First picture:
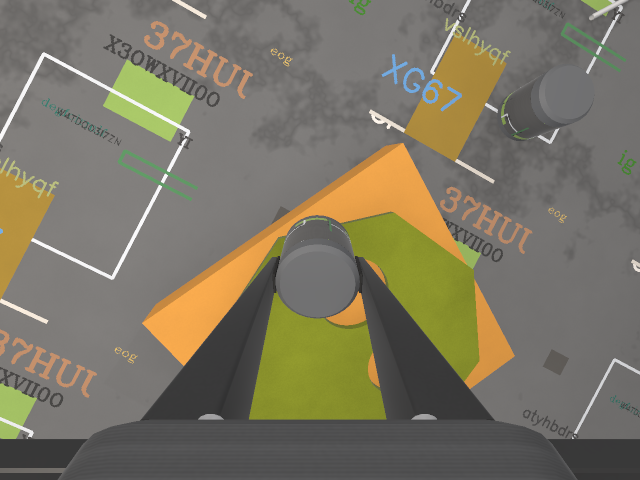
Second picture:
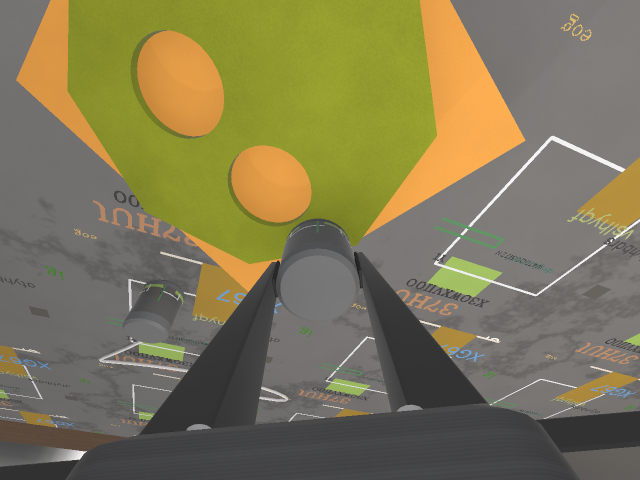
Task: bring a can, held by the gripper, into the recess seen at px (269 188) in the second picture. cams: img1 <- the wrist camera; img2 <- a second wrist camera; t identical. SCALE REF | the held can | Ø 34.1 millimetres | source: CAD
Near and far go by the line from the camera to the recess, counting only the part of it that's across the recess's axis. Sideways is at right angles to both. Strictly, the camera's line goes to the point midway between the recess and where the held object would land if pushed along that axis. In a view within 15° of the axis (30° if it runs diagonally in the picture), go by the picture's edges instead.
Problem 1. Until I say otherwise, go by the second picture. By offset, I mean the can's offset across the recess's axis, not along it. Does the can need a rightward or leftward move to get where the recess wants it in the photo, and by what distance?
Leftward, 35.7 mm

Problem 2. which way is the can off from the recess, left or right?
right

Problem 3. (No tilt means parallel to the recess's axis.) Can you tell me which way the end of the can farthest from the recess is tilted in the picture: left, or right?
Right

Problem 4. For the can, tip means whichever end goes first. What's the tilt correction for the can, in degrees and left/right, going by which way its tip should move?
4° right

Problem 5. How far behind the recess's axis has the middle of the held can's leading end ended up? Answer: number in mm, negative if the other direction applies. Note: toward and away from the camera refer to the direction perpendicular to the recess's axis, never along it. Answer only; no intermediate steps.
+15.1

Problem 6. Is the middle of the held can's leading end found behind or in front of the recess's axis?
Behind

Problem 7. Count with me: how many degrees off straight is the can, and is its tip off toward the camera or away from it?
14 degrees, away from the camera.

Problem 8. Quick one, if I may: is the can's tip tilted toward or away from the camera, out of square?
Away
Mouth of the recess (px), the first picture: (353, 294)
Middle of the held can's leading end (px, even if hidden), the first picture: (317, 245)
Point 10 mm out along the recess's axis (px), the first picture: (358, 301)
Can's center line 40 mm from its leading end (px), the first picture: (317, 284)
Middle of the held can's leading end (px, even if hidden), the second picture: (317, 248)
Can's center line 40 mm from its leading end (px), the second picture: (317, 287)
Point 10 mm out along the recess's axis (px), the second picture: (262, 197)
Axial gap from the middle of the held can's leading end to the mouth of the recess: 6.6 mm
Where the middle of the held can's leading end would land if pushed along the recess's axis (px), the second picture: (319, 241)
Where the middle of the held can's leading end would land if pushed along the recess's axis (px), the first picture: (315, 242)

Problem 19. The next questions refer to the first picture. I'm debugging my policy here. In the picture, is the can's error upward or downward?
Upward

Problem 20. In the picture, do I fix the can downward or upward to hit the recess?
Fix it downward in the picture.
